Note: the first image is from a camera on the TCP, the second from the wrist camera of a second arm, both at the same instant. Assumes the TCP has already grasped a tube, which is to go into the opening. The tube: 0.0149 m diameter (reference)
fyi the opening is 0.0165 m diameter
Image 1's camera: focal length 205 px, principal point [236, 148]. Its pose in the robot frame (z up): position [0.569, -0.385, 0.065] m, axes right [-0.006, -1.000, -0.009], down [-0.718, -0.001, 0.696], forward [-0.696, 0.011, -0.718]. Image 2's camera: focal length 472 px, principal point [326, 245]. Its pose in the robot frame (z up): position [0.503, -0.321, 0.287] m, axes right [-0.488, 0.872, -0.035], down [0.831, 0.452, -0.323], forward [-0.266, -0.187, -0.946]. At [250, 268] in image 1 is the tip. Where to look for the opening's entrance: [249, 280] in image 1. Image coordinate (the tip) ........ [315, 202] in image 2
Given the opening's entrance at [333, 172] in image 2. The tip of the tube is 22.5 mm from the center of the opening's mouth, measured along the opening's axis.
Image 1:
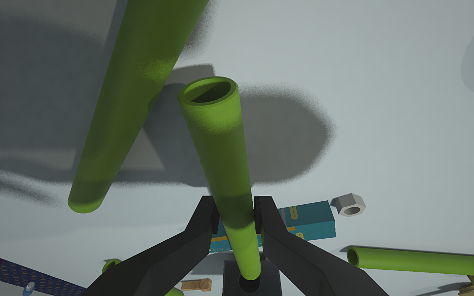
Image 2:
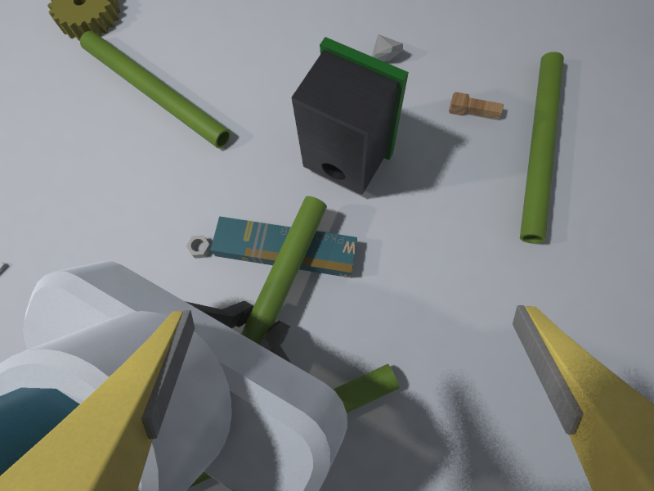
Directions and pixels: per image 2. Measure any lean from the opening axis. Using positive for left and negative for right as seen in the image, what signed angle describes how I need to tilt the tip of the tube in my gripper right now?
-6°

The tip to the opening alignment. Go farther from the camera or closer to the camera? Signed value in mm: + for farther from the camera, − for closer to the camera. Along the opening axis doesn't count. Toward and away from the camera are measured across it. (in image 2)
-2.0

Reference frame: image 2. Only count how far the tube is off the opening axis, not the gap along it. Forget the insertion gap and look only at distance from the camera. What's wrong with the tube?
Too far from the camera.

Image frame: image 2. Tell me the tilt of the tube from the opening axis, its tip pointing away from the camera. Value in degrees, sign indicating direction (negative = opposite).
2

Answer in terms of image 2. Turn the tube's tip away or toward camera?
toward
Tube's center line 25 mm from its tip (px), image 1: [247, 255]
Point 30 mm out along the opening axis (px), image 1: [251, 268]
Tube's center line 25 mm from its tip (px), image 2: [299, 238]
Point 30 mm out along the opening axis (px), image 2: [309, 211]
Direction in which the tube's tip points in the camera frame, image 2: [0.39, -0.88, 0.29]
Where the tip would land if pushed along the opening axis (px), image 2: [333, 173]
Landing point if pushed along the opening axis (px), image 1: [249, 277]

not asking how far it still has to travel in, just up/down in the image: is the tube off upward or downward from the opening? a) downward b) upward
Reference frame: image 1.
b

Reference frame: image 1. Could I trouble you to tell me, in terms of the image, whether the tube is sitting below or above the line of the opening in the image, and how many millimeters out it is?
Above, 2.1 mm
